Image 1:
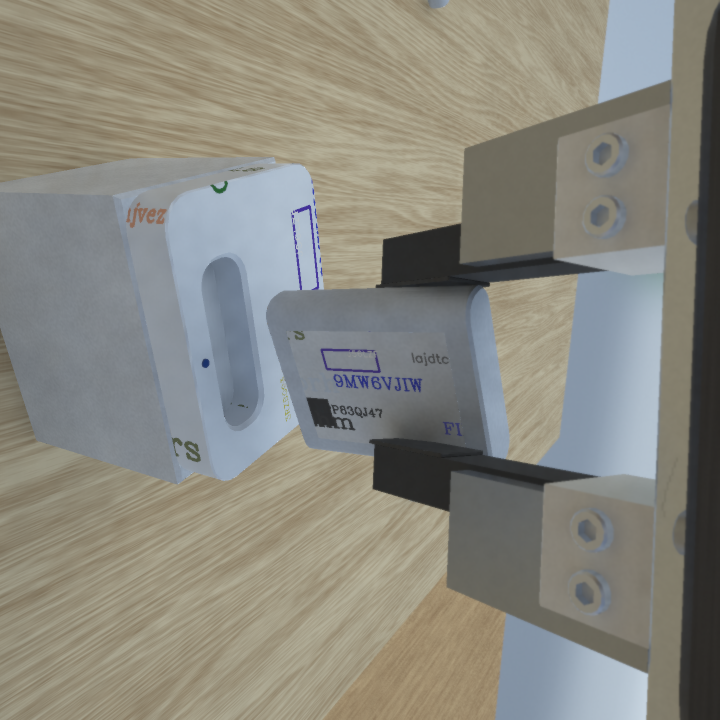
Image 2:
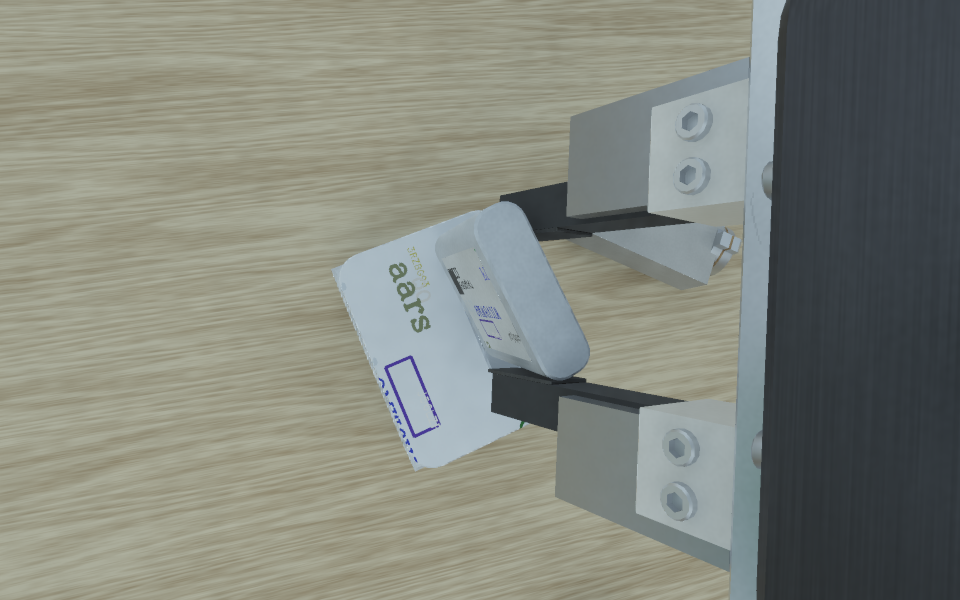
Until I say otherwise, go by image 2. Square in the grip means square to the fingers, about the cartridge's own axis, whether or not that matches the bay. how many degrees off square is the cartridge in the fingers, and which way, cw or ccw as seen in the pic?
30° ccw
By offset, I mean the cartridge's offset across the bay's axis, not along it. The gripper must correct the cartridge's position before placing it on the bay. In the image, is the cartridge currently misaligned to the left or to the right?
To the left
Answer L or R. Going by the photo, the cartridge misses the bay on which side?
L
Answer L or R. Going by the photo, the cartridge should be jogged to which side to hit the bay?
R
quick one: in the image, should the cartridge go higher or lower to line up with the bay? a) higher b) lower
b
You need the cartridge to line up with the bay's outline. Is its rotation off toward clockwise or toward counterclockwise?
It's off toward counterclockwise.
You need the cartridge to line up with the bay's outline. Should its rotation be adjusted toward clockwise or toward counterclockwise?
It should be adjusted toward clockwise.
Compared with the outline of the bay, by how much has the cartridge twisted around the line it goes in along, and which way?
Anticlockwise, 6°.
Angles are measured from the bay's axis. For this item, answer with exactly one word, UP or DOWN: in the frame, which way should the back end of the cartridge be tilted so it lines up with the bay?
UP
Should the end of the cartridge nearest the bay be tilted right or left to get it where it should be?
right
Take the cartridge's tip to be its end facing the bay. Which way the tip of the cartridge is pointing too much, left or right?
It points too much to the left.
